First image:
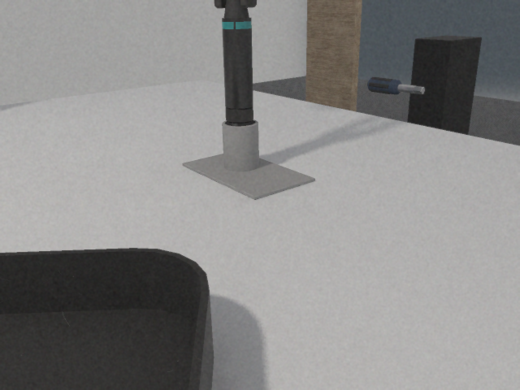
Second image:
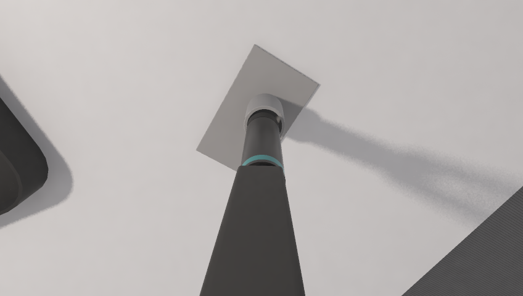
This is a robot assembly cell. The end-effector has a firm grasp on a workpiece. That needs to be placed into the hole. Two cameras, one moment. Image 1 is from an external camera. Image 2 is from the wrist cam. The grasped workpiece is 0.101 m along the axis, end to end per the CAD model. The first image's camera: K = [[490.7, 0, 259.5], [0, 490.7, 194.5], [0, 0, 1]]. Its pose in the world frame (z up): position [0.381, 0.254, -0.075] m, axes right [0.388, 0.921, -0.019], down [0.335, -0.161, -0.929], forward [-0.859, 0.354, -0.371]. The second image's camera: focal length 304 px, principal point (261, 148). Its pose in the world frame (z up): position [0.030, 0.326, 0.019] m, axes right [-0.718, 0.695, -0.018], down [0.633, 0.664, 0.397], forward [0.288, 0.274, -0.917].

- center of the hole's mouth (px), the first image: (240, 122)
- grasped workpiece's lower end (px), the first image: (239, 120)
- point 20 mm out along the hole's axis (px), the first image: (239, 92)
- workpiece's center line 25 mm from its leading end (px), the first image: (238, 83)
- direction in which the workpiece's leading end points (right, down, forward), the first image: [0.01, 0.93, 0.37]
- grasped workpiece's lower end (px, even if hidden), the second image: (262, 127)
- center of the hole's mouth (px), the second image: (264, 126)
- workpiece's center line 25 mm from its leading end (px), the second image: (262, 143)
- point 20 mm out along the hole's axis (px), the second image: (264, 138)
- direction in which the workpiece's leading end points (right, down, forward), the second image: [0.01, -0.40, 0.92]
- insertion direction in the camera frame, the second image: [0.02, -0.40, 0.92]
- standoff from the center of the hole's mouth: 0.14 cm
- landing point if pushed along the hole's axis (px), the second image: (262, 126)
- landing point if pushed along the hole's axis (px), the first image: (239, 122)

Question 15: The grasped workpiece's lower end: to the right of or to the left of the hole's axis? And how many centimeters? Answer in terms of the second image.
left, 0.09 cm

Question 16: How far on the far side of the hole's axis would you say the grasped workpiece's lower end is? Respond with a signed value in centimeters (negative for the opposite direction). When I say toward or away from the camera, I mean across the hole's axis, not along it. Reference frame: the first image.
-0.08
